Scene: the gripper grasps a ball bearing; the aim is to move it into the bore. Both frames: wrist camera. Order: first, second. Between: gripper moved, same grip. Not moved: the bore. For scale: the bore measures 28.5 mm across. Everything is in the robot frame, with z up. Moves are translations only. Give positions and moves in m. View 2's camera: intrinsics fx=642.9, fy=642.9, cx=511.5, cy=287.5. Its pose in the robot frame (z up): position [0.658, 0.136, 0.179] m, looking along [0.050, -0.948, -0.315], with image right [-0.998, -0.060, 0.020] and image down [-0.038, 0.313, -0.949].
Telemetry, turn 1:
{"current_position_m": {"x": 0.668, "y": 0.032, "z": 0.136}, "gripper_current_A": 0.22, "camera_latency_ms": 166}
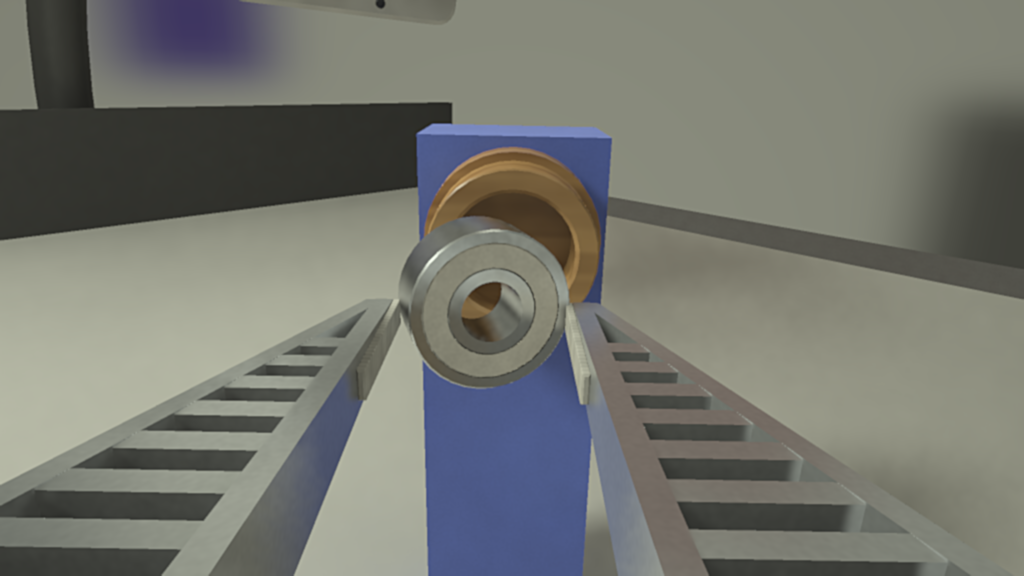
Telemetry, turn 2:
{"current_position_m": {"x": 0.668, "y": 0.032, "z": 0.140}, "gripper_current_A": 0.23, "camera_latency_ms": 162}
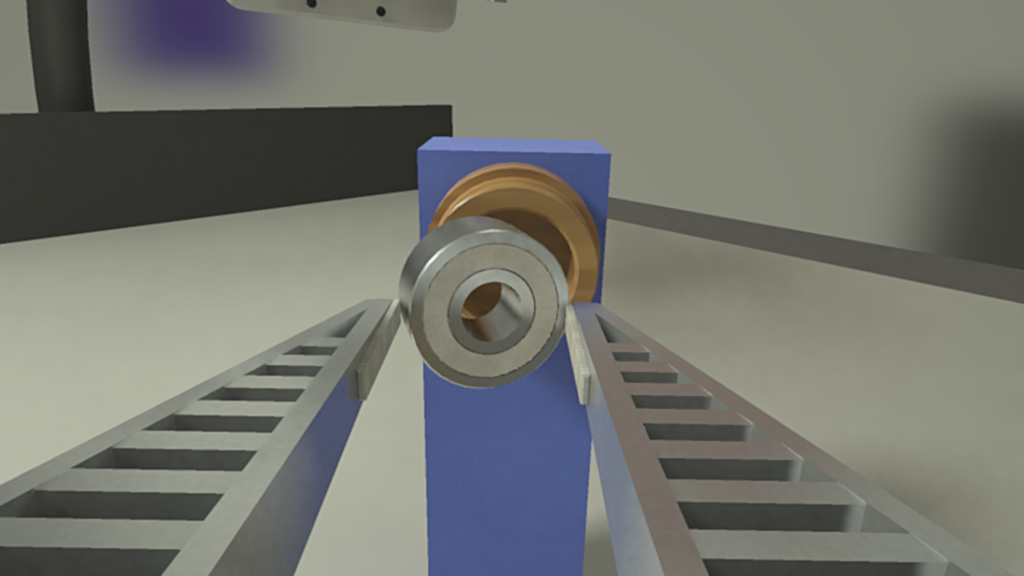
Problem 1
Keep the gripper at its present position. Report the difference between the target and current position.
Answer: {"x": 0.000, "y": 0.000, "z": 0.000}

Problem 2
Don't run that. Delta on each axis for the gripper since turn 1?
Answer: {"x": 0.000, "y": 0.000, "z": 0.004}

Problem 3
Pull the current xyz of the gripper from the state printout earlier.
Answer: {"x": 0.668, "y": 0.032, "z": 0.140}
